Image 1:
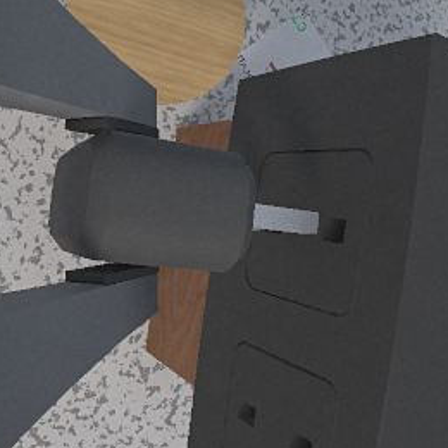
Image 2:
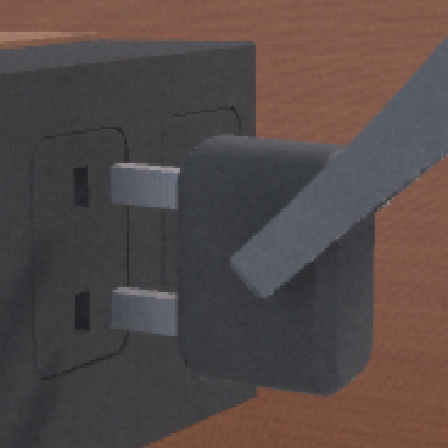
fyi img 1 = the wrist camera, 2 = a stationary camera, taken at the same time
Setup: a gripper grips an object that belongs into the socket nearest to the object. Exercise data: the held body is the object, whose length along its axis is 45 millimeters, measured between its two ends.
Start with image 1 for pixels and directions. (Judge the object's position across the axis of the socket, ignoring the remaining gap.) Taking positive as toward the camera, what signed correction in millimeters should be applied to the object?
-1.4 mm
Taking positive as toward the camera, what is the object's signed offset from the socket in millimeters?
+1.4 mm
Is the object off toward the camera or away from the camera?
toward the camera
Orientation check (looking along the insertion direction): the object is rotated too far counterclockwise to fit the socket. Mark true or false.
True
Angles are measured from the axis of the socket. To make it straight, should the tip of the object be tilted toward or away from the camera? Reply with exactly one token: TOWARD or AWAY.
AWAY
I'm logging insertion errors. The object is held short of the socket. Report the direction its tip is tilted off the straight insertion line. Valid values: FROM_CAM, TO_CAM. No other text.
TO_CAM
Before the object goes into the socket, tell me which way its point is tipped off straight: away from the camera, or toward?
Toward
